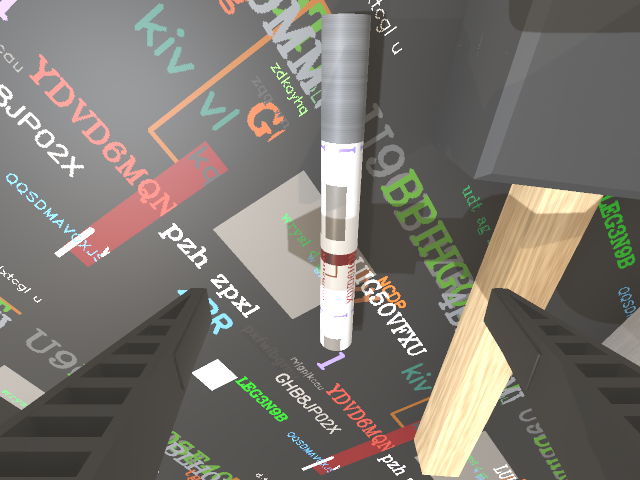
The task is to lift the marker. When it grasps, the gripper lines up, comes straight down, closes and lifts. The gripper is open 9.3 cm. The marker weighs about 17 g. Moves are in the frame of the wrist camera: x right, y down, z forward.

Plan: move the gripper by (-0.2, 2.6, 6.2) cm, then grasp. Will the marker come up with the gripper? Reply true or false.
true

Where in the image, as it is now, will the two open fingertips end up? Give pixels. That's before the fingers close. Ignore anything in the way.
(242, 334) and (426, 334)

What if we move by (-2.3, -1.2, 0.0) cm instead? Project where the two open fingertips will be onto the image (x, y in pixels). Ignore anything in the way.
(141, 268) and (419, 268)

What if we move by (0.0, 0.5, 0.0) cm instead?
(209, 319) and (487, 319)

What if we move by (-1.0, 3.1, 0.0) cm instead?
(178, 396) and (456, 396)
